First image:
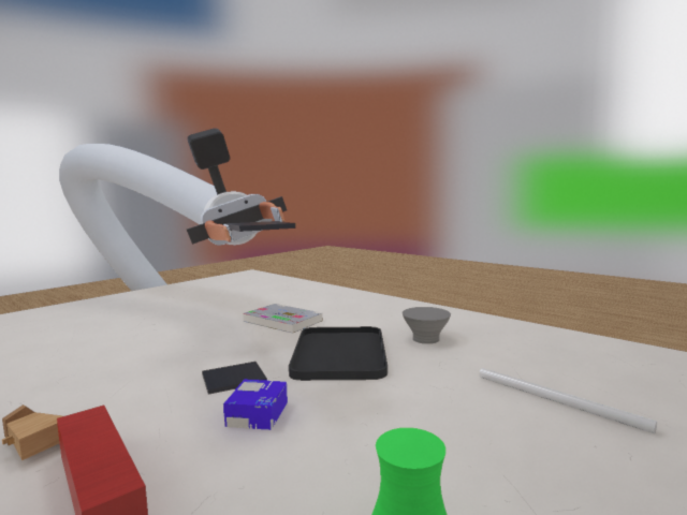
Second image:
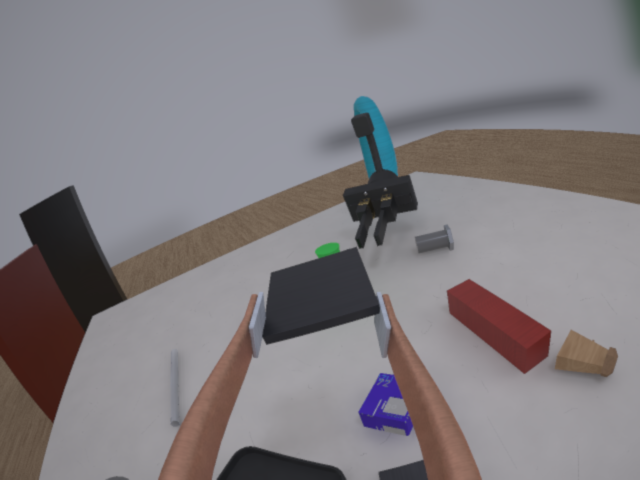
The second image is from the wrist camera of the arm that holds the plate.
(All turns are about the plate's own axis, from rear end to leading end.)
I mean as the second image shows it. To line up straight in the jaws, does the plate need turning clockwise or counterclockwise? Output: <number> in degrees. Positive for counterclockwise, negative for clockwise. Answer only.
-17

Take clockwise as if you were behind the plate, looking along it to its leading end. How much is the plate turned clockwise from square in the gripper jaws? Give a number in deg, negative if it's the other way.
-17
